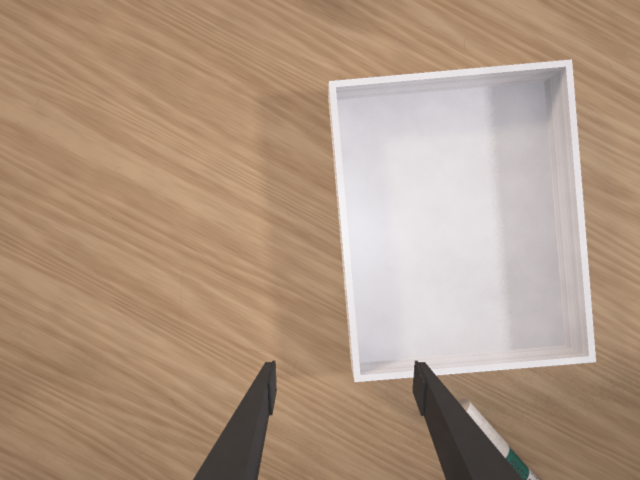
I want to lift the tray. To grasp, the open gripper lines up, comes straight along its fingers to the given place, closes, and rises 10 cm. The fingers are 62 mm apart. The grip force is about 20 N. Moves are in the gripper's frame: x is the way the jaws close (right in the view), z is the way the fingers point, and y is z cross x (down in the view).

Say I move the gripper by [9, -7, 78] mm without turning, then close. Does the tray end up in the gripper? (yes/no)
yes
